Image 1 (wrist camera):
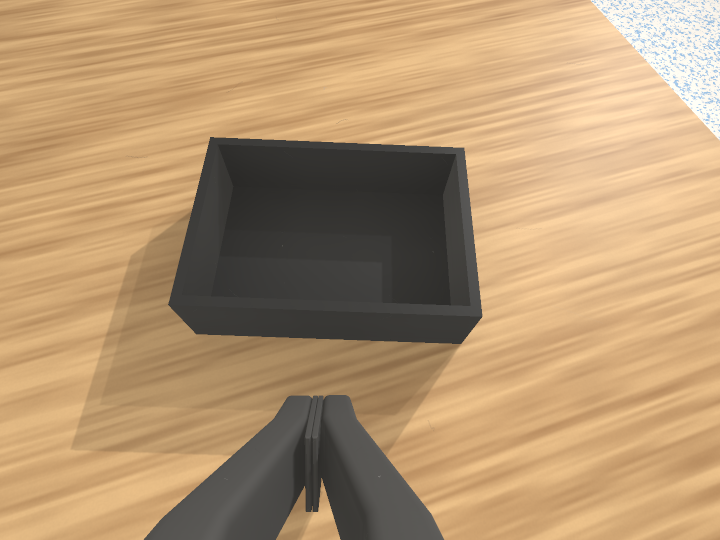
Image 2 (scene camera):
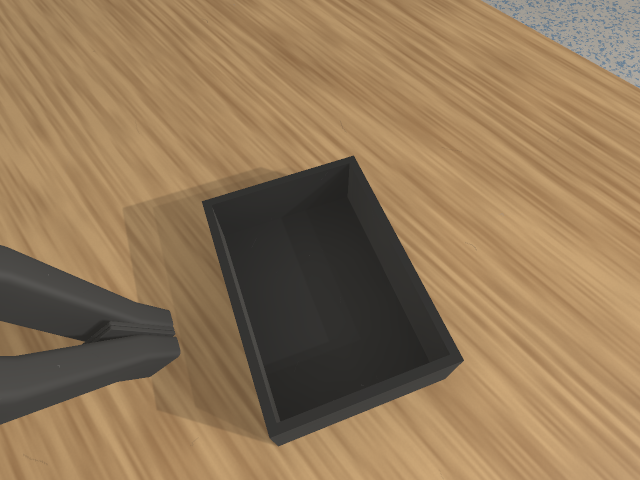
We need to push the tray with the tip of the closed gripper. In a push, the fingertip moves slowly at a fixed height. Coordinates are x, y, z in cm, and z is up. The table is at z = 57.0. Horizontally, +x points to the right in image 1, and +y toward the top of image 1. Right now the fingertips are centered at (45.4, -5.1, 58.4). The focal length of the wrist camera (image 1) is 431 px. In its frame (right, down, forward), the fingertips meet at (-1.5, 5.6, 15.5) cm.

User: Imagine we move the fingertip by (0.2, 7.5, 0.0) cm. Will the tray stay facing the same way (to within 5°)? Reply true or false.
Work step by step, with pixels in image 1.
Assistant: The push goes from (318, 425) to (330, 244).
In image 1, it goes mostly up.
The center of mass is at (333, 244).
The push's line passes through the center of mass.
Pushing up, through the center of mass, slides it with almost no turn.
Answer: true

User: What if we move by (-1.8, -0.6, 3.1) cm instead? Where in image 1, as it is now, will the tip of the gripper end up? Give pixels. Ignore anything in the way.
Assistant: (248, 433)

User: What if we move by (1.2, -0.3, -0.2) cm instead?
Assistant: (350, 435)

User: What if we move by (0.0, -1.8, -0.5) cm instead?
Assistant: (317, 482)
